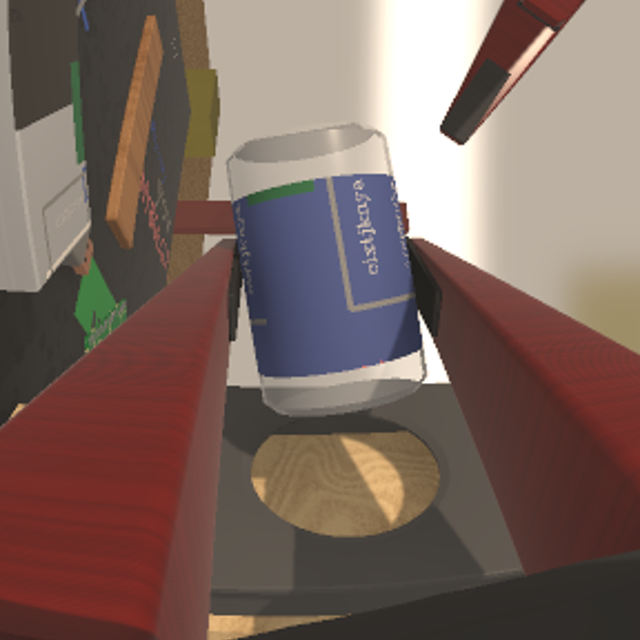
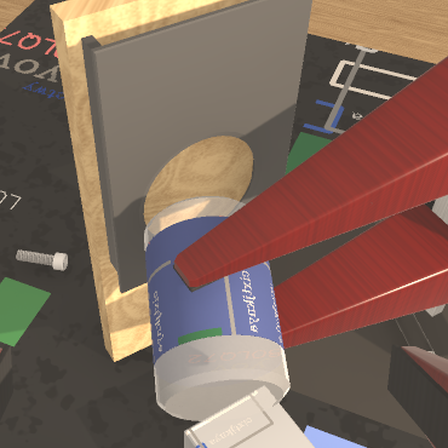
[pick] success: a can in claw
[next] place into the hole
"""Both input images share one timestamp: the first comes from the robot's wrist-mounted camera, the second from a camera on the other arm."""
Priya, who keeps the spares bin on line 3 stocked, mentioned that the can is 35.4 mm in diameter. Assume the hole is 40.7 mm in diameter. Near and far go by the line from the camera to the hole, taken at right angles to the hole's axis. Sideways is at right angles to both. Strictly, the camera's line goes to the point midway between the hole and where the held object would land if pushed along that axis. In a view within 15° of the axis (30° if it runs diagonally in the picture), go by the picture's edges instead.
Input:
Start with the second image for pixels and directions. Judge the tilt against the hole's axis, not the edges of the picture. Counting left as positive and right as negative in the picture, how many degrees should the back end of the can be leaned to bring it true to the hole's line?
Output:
-26°
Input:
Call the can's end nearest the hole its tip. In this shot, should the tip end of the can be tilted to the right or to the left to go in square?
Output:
It should be tilted to the left.
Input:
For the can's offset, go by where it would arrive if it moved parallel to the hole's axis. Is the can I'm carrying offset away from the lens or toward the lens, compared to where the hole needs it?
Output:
It's offset toward the lens.
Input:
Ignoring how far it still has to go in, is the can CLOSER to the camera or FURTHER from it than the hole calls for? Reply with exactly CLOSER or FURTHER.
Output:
CLOSER
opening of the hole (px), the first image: (346, 464)
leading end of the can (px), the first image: (346, 396)
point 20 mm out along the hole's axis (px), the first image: (350, 389)
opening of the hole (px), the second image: (202, 193)
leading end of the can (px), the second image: (202, 227)
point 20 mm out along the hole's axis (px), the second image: (236, 233)
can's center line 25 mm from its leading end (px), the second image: (211, 300)
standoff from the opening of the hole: 0.0130 m
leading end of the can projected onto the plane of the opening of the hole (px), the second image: (181, 201)
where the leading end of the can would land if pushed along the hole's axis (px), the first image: (344, 442)
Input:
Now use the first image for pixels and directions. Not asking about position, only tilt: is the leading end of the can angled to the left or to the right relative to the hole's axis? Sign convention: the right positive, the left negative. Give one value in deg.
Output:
12
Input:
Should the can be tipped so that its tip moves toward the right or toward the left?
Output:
Its tip should move toward the left.
